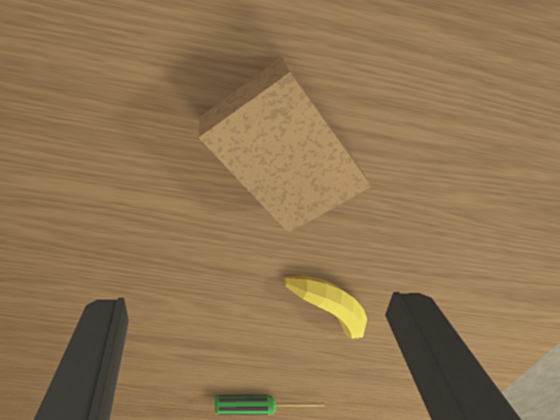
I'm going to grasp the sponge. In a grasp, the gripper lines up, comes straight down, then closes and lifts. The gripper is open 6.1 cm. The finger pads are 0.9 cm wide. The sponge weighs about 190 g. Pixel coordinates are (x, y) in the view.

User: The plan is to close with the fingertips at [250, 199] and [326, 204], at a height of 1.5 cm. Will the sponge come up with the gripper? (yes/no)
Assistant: no
